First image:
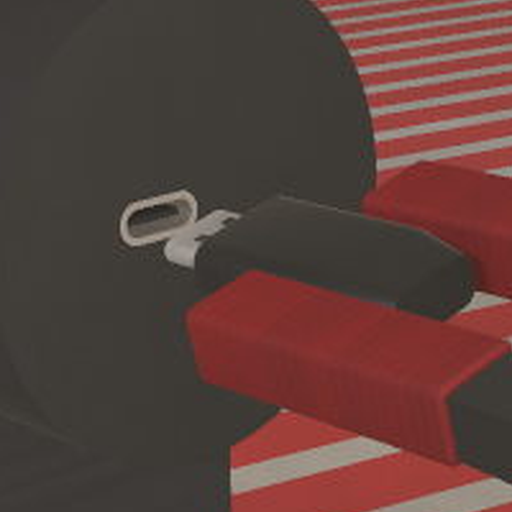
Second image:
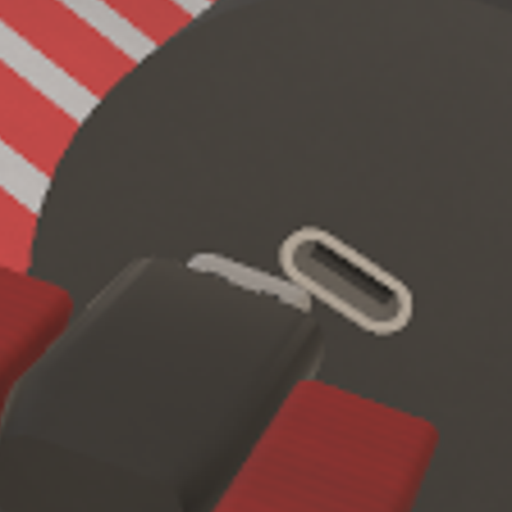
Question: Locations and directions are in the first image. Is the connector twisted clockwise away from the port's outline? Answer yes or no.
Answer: No
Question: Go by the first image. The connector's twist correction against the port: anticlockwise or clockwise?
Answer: The twist correction is clockwise.
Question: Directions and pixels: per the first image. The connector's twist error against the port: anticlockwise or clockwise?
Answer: The twist error is anticlockwise.
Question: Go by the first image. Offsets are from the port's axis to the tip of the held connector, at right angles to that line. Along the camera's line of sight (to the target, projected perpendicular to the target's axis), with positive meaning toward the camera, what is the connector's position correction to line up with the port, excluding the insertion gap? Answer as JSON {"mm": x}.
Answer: {"mm": -5.3}
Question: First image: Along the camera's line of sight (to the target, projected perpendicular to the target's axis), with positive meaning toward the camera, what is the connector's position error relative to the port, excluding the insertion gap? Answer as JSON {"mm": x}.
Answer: {"mm": 5.3}
